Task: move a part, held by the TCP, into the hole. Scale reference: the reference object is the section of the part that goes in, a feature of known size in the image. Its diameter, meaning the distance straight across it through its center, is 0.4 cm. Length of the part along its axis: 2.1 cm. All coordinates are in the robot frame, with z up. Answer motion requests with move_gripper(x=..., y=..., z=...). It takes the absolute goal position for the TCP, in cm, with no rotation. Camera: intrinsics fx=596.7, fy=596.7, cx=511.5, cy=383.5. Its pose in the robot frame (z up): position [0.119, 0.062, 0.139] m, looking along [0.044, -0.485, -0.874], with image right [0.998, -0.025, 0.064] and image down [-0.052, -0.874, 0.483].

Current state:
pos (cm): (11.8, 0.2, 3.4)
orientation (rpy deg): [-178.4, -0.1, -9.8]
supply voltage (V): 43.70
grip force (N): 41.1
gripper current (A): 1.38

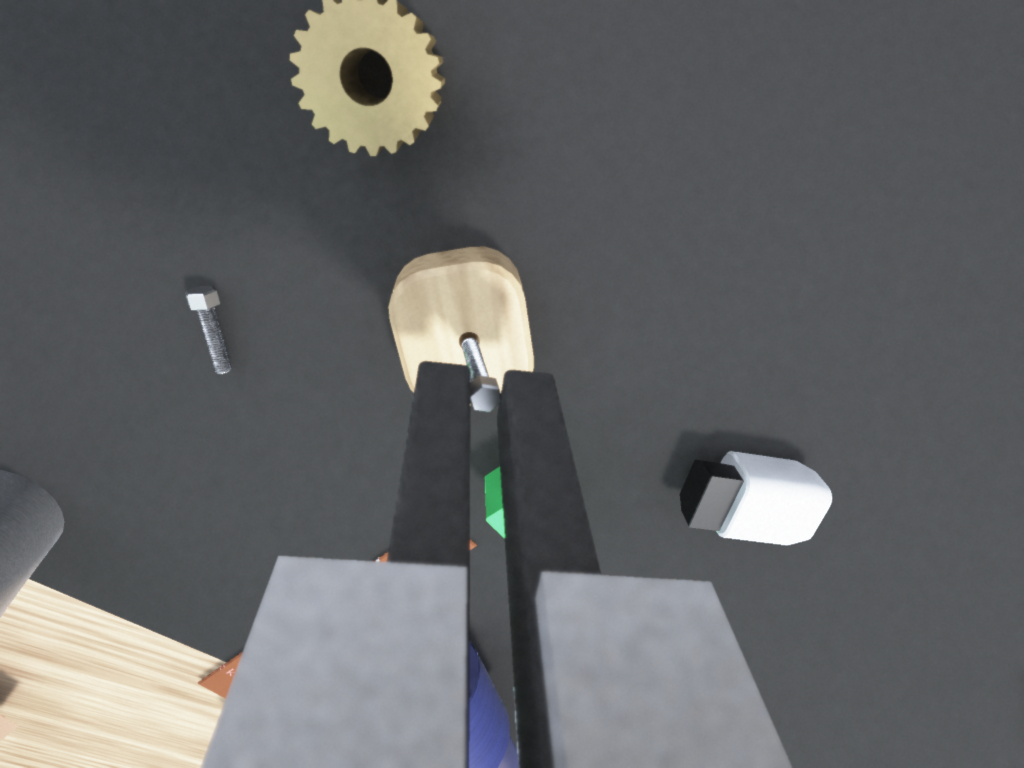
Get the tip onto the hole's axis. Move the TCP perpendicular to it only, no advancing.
move_gripper(x=11.8, y=0.1, z=3.4)
